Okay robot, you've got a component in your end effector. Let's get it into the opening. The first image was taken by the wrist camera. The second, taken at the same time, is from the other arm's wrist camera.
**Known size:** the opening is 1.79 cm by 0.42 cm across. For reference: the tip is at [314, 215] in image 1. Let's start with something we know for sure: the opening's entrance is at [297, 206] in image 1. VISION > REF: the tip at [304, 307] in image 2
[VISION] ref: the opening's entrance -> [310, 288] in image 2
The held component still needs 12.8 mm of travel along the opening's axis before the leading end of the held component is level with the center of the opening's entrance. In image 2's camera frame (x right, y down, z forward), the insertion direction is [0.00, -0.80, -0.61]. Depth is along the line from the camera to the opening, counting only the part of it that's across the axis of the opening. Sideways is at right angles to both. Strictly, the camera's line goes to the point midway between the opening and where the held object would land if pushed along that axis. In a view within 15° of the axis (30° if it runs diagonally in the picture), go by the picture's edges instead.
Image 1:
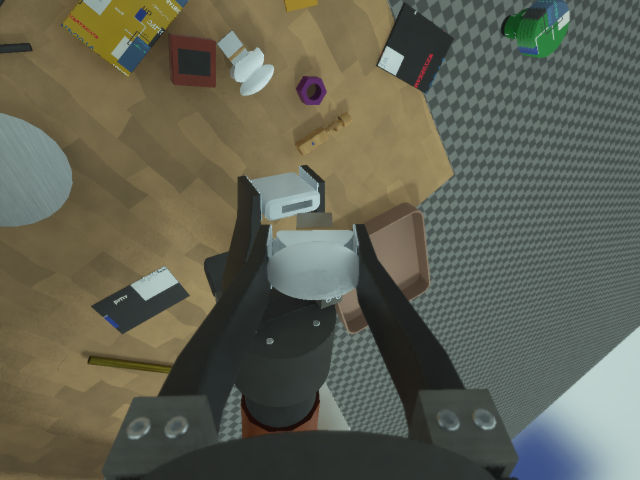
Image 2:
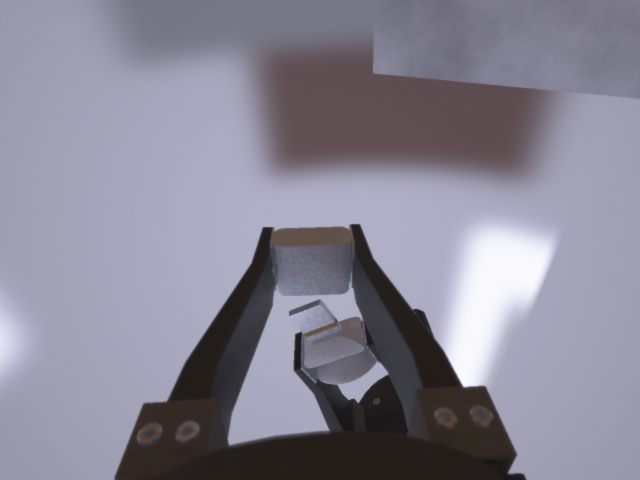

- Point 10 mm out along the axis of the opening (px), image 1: [306, 214]
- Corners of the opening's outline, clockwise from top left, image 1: [281, 206], [312, 199], [312, 206], [282, 213]
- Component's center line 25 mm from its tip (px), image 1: [314, 243]
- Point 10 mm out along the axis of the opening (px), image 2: [310, 303]
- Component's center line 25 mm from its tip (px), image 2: [328, 336]
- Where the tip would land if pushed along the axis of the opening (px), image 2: [303, 288]
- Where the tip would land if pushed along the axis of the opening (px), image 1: [303, 205]

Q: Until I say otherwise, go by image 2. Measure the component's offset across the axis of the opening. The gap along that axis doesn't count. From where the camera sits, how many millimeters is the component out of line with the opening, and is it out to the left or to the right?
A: 3.3 mm, to the left

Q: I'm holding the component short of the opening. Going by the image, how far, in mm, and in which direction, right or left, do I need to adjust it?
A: 3.3 mm, right

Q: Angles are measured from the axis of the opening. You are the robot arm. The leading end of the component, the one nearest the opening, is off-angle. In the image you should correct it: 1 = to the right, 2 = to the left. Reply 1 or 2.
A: 1

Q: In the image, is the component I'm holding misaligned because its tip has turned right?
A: No

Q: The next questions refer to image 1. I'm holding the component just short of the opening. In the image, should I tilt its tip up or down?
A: Down

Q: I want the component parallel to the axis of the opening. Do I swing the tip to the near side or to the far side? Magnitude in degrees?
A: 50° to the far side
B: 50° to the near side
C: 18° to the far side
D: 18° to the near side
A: D

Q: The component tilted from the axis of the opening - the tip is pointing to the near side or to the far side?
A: Far side
